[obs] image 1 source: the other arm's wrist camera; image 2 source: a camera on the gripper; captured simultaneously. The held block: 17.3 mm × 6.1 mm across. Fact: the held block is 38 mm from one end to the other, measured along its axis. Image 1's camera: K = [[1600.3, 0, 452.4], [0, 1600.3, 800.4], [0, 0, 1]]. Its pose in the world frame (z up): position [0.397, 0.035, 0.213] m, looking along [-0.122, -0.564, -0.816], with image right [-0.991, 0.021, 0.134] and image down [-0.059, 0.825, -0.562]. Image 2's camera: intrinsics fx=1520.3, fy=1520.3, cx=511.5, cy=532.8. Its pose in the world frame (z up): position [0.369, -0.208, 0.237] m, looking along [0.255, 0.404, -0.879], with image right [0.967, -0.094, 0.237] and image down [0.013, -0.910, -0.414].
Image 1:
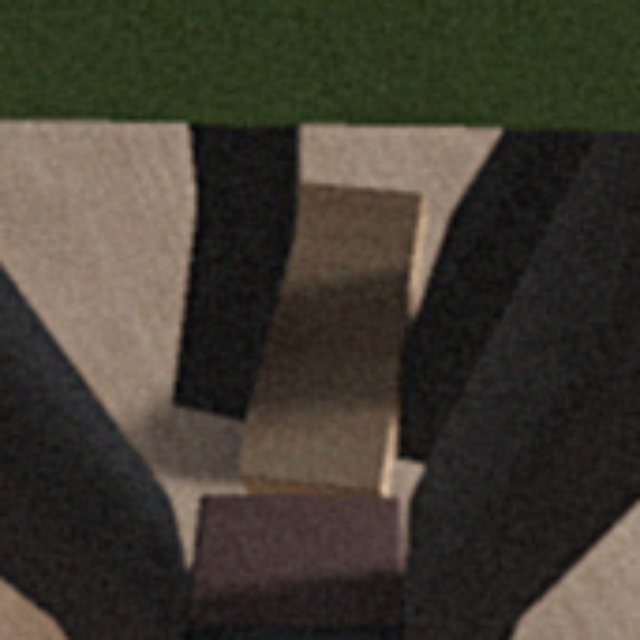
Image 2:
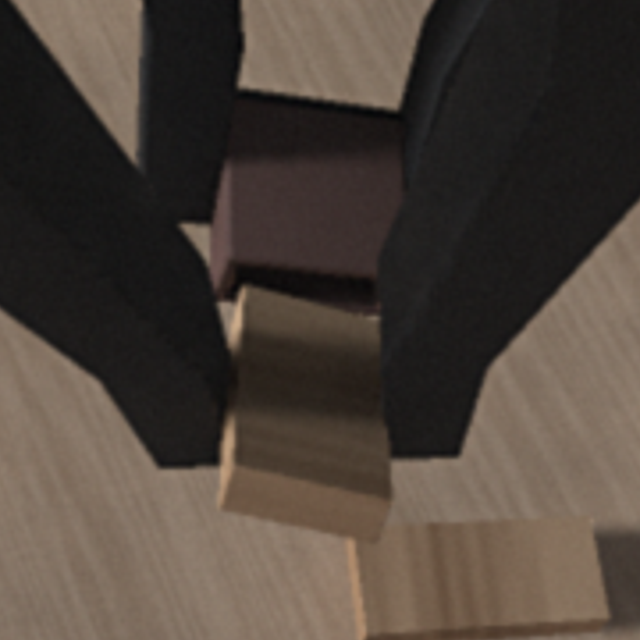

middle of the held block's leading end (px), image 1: (313, 492)
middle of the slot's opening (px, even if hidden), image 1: (302, 534)
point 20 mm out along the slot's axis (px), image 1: (306, 433)
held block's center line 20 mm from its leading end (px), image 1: (336, 335)
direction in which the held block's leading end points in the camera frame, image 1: [-0.13, 0.98, -0.14]
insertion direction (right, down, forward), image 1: [0.04, 0.75, -0.66]
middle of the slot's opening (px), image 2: (310, 289)
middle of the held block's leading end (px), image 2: (305, 323)
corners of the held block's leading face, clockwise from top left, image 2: (243, 284), (378, 320), (364, 360), (231, 326)
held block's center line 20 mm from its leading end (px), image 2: (305, 411)
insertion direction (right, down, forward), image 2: [-0.06, -0.95, 0.30]
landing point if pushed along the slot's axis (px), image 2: (304, 282)
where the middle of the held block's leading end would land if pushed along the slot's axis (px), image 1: (312, 522)

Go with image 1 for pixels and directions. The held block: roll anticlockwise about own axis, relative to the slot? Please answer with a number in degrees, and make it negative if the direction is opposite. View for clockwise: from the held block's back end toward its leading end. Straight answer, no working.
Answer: -4

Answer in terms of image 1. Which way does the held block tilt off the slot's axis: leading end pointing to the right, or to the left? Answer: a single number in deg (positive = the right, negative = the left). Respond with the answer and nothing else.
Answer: -6

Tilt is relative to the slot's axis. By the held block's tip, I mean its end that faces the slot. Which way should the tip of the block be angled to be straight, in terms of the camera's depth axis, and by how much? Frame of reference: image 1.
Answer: Toward the camera, 34°

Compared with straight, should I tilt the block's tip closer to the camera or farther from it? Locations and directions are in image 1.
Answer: Closer to the camera.

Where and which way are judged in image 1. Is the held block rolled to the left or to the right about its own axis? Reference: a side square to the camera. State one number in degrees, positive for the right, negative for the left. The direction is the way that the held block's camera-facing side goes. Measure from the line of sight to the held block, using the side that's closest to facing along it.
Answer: -11

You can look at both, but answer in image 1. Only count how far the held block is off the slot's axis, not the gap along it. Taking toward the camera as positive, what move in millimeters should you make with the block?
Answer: -2 mm

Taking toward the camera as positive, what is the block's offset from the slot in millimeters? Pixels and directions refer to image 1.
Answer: 2 mm

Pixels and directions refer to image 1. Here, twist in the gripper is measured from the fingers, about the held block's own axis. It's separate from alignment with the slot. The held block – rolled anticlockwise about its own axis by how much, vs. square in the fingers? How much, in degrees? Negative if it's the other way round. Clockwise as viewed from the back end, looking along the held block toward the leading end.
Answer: -19
